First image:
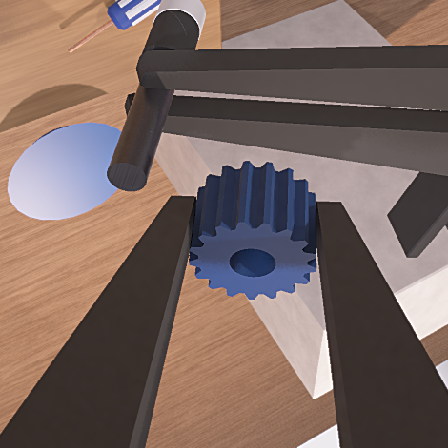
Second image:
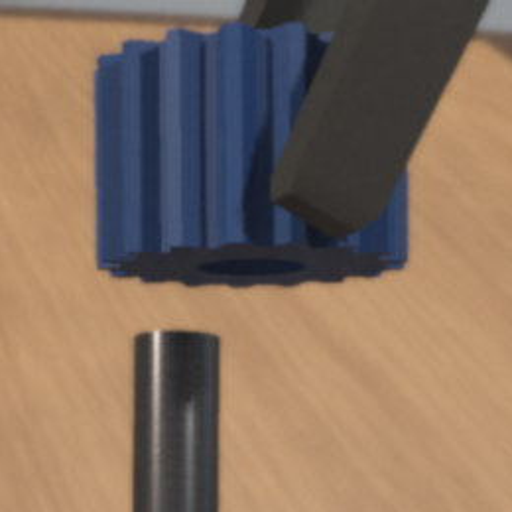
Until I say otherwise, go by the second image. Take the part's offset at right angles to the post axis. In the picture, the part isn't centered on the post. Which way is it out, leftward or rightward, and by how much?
Rightward, 7.1 mm

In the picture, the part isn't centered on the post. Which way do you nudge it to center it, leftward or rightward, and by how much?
Leftward, 7.1 mm

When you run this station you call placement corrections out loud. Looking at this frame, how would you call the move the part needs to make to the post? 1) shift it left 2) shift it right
1

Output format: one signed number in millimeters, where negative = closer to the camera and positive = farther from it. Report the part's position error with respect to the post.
-28.9

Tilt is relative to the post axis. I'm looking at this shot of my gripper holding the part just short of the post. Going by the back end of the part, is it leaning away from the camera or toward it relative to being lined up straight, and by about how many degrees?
Toward the camera, 4°

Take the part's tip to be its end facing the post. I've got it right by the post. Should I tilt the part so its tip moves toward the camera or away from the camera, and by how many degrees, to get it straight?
Tip toward the camera, 4°

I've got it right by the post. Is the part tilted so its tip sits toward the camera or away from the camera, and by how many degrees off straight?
Tip away from the camera, 4°
